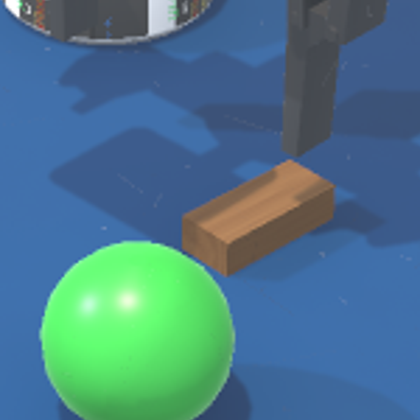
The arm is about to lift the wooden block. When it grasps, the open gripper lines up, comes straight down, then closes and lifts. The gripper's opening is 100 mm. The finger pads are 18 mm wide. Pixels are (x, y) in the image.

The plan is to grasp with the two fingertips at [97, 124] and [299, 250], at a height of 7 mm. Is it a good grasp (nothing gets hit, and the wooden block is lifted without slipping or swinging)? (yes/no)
yes
